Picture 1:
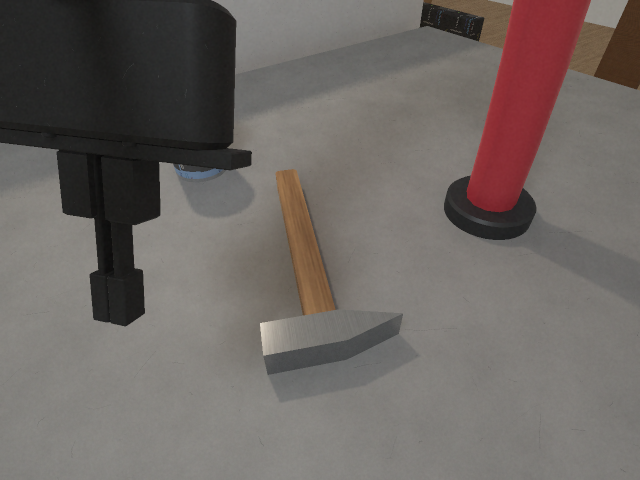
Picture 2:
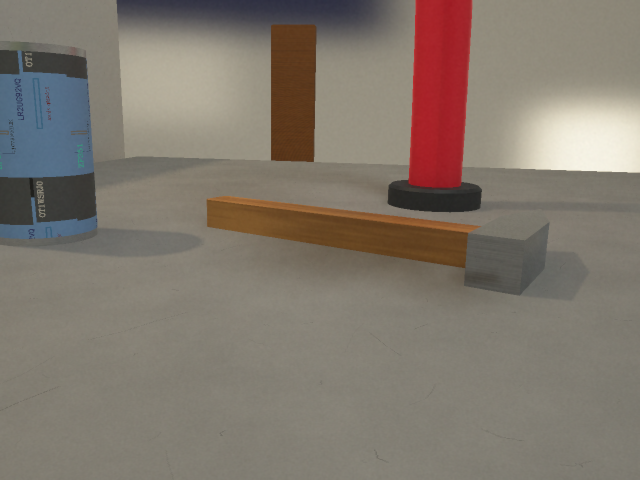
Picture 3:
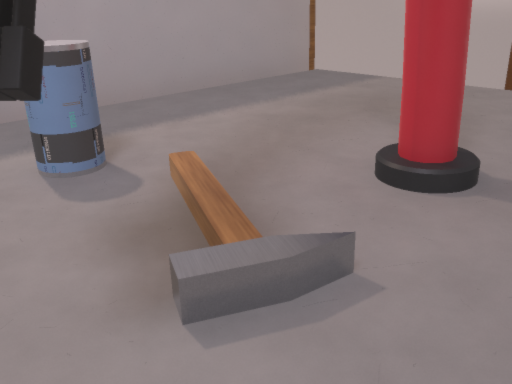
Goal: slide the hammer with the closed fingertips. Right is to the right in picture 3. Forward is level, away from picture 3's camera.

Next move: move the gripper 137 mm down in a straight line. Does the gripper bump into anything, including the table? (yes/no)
yes
